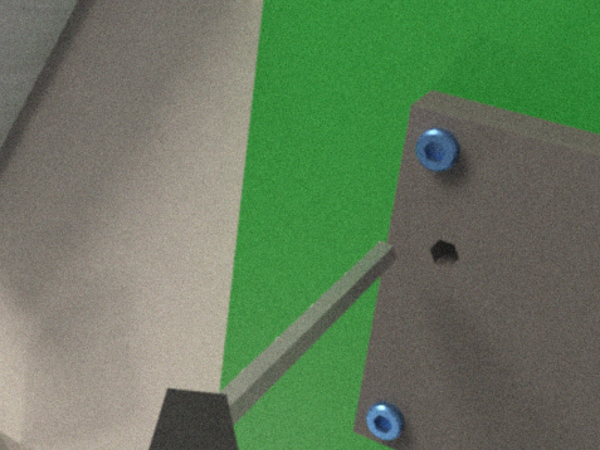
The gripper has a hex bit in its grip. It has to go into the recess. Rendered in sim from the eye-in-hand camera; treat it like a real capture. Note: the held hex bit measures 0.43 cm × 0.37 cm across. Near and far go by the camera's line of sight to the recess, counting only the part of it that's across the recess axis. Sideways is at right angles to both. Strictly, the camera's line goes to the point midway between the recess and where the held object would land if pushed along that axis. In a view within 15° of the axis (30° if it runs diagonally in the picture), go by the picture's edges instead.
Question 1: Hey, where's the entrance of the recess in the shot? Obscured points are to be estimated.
(444, 254)

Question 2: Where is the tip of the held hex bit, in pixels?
(385, 253)

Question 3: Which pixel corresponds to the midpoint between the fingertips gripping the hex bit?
(188, 439)

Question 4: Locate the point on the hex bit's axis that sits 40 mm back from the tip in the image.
(258, 377)

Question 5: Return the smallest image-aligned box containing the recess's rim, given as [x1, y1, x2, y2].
[430, 240, 459, 268]

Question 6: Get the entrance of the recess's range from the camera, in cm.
16.3 cm

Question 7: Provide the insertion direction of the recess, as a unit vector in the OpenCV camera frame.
[0.51, -0.30, 0.81]

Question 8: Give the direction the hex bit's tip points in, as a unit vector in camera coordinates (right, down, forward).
[0.51, -0.30, 0.81]

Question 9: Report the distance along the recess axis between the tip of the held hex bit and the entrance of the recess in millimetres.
7 mm

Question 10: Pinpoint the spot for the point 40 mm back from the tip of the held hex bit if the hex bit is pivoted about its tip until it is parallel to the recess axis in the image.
(258, 377)

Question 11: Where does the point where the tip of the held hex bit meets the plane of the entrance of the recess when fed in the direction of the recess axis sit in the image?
(403, 235)

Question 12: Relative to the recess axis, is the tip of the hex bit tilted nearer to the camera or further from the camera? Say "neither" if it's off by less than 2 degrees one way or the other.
neither
